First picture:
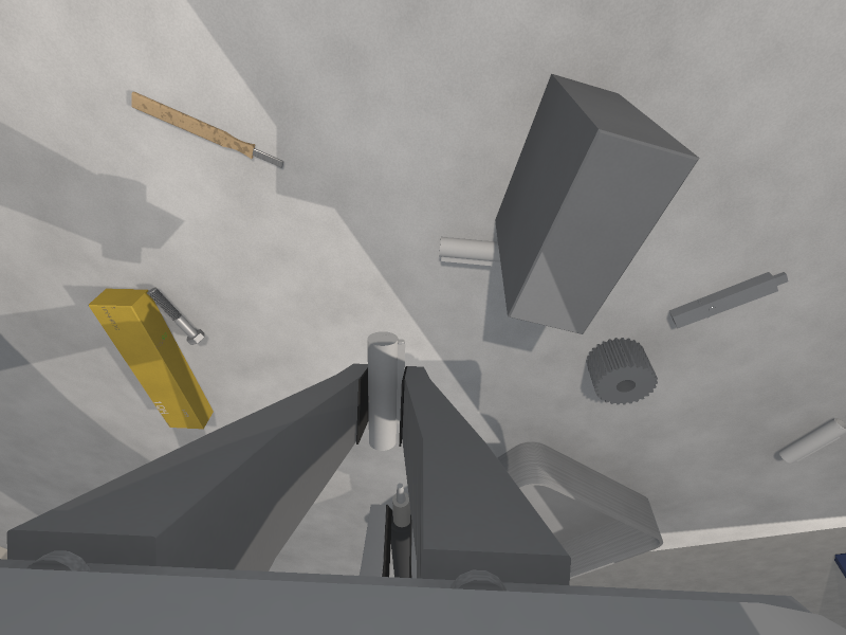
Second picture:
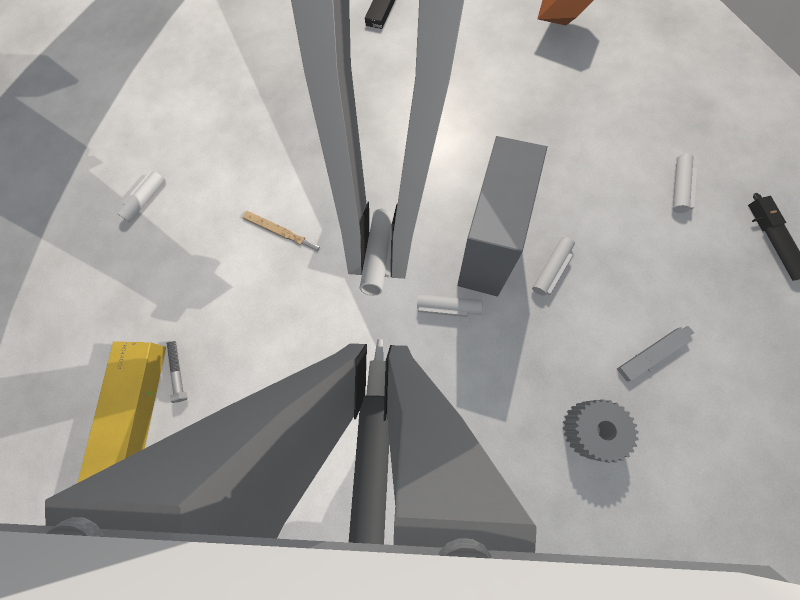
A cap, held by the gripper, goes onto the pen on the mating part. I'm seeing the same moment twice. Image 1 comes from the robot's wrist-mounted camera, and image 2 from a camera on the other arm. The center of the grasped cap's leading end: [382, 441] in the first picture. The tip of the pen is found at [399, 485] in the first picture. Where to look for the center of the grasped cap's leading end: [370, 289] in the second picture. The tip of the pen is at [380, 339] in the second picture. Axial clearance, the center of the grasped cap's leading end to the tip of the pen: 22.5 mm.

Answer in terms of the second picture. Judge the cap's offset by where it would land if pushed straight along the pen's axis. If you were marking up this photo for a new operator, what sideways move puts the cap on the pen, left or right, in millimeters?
Right, 5 mm
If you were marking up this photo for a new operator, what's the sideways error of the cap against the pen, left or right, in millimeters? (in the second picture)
Left, 5 mm
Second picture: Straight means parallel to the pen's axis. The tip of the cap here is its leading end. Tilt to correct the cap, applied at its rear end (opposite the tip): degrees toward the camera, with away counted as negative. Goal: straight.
9°
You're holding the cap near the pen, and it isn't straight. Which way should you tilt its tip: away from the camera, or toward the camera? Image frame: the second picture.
away
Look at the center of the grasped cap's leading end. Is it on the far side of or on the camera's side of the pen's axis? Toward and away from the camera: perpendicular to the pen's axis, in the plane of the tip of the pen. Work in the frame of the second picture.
Far side
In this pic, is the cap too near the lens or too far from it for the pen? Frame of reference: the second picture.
Too far
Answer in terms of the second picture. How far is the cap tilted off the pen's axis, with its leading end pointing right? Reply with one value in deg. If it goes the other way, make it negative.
-4
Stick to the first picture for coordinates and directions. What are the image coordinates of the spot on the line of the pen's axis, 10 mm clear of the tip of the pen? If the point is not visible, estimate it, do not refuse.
[398, 469]
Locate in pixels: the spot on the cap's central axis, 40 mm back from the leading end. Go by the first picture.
[382, 344]
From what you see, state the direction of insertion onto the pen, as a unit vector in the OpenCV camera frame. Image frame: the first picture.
[0.01, 0.83, 0.55]
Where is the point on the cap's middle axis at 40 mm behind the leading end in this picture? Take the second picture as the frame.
[382, 219]
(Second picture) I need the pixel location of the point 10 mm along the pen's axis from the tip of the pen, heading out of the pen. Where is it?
[381, 316]
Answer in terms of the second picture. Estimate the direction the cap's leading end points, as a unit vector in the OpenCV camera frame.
[-0.10, 0.85, -0.52]
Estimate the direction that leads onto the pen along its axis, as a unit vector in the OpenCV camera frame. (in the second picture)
[-0.05, 0.92, -0.39]
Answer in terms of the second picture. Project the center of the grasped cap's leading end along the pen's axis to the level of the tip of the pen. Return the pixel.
[366, 341]
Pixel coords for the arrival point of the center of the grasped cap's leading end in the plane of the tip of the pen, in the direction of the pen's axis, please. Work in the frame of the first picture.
[386, 480]
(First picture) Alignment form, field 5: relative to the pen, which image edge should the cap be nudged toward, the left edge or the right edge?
Right edge
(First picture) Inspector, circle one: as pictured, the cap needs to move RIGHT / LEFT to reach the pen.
Right
